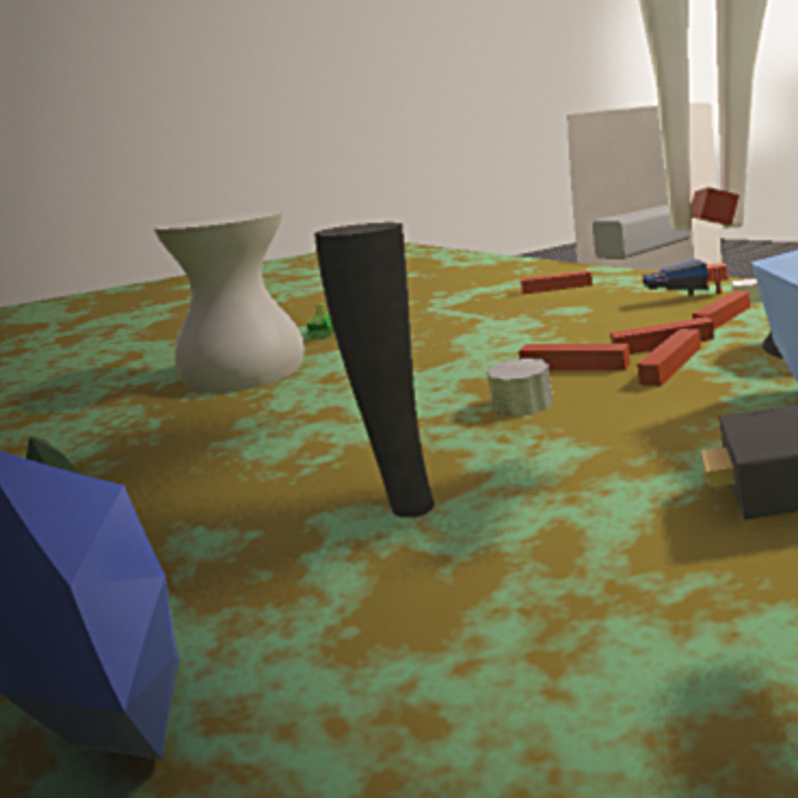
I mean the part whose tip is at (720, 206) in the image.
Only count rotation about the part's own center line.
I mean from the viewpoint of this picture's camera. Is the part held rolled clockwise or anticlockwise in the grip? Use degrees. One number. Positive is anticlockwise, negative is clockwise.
-17

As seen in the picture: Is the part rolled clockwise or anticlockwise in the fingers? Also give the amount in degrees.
17° clockwise

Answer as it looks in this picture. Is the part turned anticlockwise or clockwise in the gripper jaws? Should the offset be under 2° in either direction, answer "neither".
clockwise
